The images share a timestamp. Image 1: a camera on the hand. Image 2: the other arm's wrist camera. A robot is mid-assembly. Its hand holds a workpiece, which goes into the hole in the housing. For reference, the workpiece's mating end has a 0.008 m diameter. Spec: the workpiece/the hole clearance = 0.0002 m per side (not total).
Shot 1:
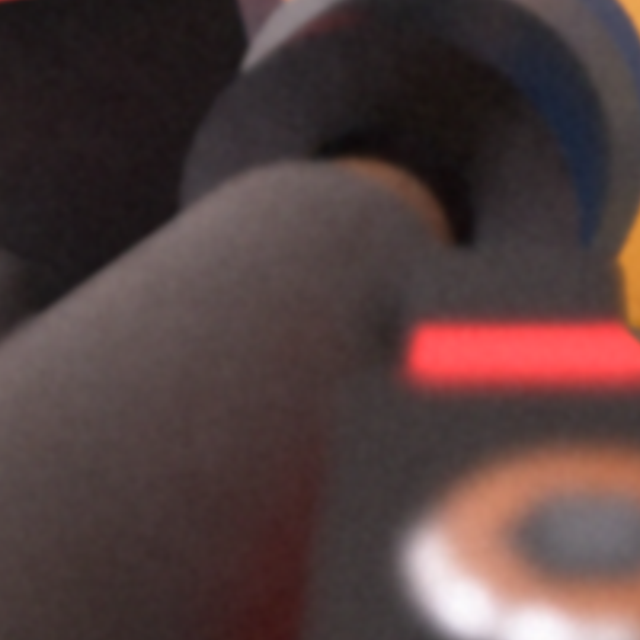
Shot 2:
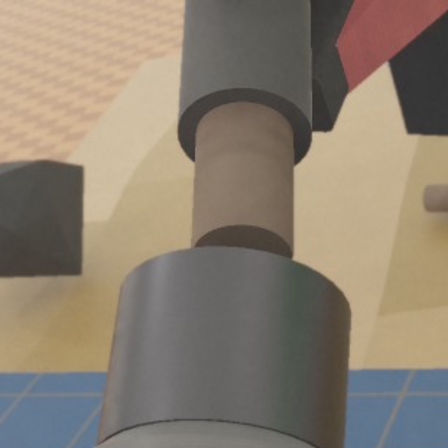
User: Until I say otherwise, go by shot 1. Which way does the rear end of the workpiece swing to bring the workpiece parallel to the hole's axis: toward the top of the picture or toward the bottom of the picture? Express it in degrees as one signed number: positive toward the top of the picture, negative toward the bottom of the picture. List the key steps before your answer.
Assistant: Leading end at (358, 255)
30 mm back along its center line: (202, 431)
If it were straight, that would be at (160, 516)
The difference has a component of 85.1 px toward the top of the picture
At about 32.14 px/mm, that's 85.1 / 32.14 = 2.6 mm
Its rear end leans asin(2.6 / 30) = 5° that way, so its leading end points toward the bottom of the picture
Final answer: -5

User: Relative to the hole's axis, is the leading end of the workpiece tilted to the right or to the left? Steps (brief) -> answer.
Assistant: Leading end at (358, 255)
30 mm back along its center line: (202, 431)
If it were straight, that would be at (160, 516)
The difference has a component of 43.2 px to the right
At about 32.9 px/mm, that's 43.2 / 32.9 = 1.3 mm
Its rear end leans asin(1.3 / 30) = 2° that way, so its leading end points to the left
Final answer: Left
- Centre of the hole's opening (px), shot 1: (377, 225)
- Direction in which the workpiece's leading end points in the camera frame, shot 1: [0.08, -0.10, 0.99]
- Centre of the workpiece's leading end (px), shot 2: (242, 255)
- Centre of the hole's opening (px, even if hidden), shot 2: (236, 310)
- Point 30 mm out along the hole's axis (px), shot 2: (267, 8)
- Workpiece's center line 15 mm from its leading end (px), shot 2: (245, 109)
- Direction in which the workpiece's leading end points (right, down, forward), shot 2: [0.03, 0.87, -0.50]
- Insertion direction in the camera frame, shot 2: [-0.04, 0.90, -0.44]
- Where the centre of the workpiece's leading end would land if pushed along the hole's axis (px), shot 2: (236, 311)
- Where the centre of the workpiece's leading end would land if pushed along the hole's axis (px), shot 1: (381, 225)
